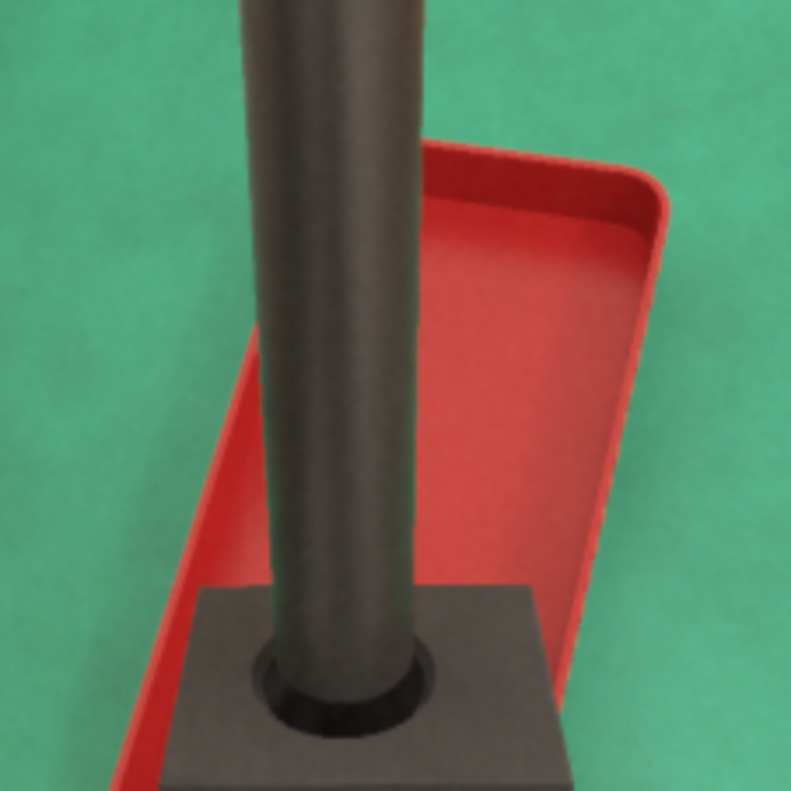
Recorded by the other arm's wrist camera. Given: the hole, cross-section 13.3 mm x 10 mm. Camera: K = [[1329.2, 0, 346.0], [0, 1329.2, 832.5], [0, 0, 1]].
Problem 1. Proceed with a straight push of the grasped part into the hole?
Yes. It's lined up and straight, so push it straight in.
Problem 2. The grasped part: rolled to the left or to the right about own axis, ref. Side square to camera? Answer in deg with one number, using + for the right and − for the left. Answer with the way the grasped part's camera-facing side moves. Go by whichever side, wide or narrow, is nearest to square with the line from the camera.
-1.2
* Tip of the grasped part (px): (344, 660)
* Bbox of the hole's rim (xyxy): [262, 618, 424, 731]
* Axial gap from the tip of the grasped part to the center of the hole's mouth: 0.9 mm
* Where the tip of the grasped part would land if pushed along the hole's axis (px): (344, 673)
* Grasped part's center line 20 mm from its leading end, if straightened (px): (339, 322)
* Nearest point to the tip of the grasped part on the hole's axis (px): (343, 658)
